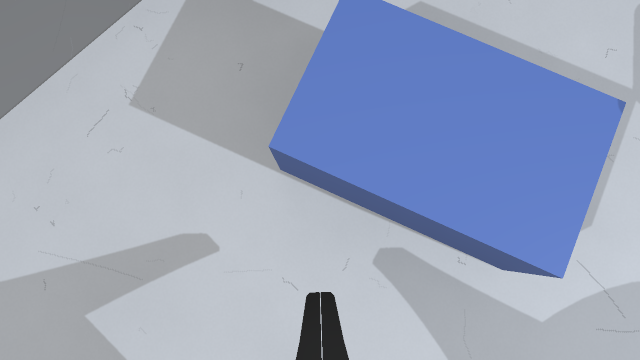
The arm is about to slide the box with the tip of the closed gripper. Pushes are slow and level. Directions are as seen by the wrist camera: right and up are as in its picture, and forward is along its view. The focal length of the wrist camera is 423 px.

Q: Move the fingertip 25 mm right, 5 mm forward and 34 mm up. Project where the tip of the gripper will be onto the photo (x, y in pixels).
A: (411, 168)

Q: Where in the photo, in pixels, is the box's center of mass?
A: (431, 140)

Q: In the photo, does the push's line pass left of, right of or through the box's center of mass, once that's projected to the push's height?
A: Through it

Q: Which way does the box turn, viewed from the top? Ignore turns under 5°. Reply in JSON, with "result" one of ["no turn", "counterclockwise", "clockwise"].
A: {"result": "no turn"}
